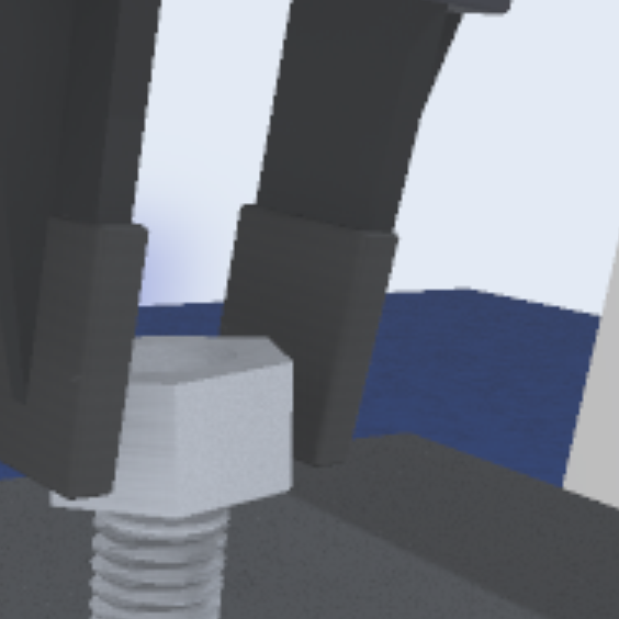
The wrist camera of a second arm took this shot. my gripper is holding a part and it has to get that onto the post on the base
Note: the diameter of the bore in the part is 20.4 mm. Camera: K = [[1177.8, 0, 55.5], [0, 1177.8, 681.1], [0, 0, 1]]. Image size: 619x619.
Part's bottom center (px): [164, 480]
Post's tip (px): [161, 505]
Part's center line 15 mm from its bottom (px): [161, 372]
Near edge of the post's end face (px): [160, 525]
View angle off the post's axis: 72°
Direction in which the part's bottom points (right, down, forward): [0.06, 0.90, 0.43]
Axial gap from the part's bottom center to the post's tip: 4 mm
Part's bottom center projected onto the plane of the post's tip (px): [162, 505]
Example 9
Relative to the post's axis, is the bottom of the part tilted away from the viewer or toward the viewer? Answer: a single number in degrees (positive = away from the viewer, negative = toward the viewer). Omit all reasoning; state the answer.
-1
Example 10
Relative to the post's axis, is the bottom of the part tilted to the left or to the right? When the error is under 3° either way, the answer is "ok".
Right
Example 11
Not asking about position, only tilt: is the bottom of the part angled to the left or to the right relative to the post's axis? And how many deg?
Right, 5°
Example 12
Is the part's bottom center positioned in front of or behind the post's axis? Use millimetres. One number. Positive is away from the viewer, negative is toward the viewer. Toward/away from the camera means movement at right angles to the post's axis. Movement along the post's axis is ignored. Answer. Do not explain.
0
